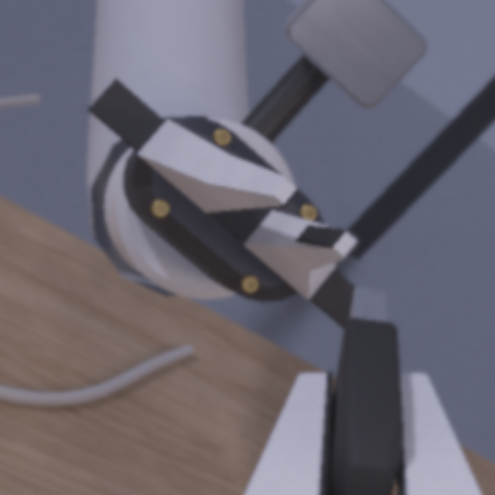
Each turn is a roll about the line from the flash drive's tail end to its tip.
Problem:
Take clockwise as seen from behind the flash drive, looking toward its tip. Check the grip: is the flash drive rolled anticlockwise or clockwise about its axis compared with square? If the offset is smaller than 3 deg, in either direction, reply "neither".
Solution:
clockwise
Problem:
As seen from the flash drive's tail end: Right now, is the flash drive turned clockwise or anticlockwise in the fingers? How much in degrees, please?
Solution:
8.4 deg clockwise
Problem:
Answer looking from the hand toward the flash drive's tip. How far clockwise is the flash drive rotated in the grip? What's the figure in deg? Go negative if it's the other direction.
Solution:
+8.4
